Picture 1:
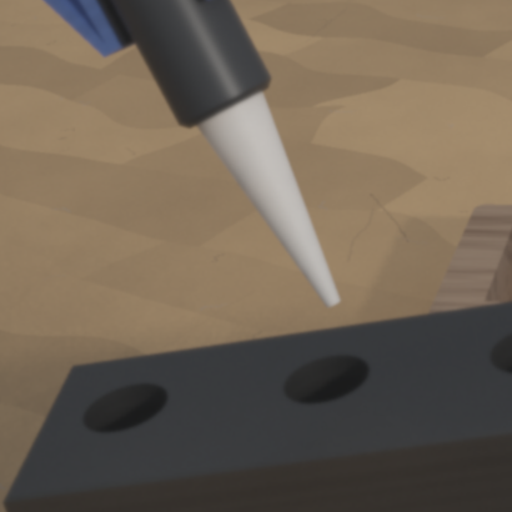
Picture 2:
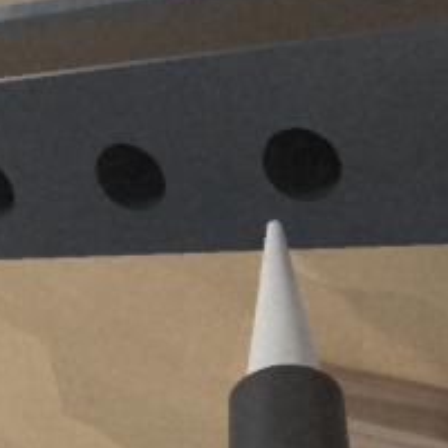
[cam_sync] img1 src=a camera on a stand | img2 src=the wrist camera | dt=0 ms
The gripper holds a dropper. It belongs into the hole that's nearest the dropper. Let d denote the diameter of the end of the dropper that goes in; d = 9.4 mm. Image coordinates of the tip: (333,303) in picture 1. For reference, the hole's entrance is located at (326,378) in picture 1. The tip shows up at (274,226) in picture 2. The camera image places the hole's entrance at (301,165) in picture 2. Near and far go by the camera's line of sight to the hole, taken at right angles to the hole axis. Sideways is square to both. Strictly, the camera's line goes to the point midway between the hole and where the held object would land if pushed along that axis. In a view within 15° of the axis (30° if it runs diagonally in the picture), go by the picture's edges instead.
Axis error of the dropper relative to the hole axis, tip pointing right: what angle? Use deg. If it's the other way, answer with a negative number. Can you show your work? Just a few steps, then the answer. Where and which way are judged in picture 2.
Tip at (274,226)
30 mm back along its center line: (286,406)
If it were straight, that would be at (190,364)
The difference has a component of 105.0 px right
At about 8.92 px/mm, that's 105.0 / 8.92 = 11.8 mm
Its back end leans asin(11.8 / 30) = 23° that way, so its tip points left
So: -23
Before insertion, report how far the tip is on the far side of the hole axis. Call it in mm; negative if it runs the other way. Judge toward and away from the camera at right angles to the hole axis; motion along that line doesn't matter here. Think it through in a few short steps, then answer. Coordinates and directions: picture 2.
Picture 2: tip at (274,226), hole at (301,165)
Picture 1: tip at (333,303), hole at (326,378)
Let g be the gap along the axis, d the offset away from picture 2's camera, and s the offset to the right in picture 2
s ≈ 1.2 mm
In picture 2 it looks 8.7 mm out along the axis: 0.55 g + 0.83 d - 0.01 s = 8.7
In picture 1 it looks 9.0 mm out along the axis: 0.87 g + 0.27 d + 0.41 s = 9.0
Solving: g = 8.2 mm, d = 5.1 mm
So: +5.1
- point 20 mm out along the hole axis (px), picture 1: (288,243)
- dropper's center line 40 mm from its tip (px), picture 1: (185,25)
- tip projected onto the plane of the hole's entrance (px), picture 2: (293,195)
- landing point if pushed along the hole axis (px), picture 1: (348,357)
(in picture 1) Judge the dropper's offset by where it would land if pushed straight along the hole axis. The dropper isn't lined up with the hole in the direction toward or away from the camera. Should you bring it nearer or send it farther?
Nearer
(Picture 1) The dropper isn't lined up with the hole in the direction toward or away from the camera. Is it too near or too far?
Too far
